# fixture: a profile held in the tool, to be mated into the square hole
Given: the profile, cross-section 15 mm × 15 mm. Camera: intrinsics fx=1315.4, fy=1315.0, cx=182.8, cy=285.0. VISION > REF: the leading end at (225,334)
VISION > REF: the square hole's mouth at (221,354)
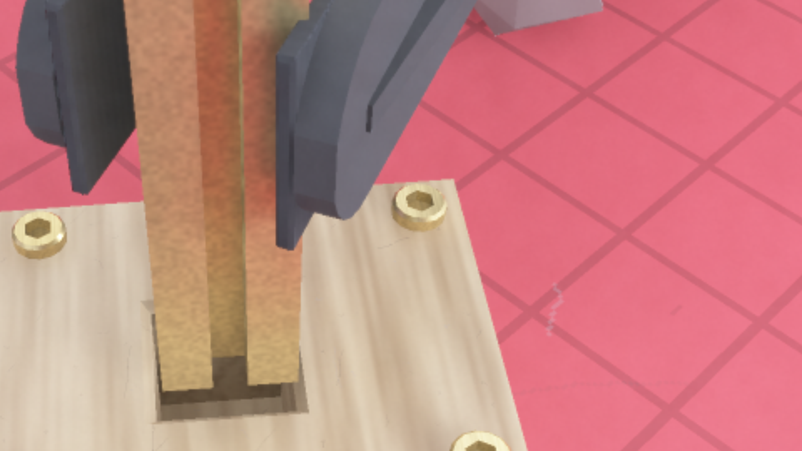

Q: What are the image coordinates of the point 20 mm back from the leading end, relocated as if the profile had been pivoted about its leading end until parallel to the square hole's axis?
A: (220,211)
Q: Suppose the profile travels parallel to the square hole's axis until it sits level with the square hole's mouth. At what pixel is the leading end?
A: (226,356)
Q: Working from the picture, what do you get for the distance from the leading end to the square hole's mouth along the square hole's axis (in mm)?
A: 4
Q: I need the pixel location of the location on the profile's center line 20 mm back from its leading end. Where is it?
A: (220,211)
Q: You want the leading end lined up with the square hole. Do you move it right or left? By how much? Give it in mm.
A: 1 mm left
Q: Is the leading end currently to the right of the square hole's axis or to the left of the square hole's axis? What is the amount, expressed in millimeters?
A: 1 mm right
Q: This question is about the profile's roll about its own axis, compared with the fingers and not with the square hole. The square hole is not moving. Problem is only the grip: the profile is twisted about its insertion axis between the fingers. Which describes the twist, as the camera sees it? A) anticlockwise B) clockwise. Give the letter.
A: A
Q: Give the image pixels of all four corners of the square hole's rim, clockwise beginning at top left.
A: (150,307), (282,298), (297,405), (155,415)
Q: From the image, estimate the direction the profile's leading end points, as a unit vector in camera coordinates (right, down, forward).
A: [0.05, 0.66, 0.75]
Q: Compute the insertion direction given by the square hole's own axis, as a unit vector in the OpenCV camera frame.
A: [0.05, 0.66, 0.75]
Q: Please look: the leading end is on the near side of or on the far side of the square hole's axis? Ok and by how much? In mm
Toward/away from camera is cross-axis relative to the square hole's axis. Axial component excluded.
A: 0 mm
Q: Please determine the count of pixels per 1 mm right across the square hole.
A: 8.6
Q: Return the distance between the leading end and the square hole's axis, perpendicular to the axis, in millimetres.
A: 1
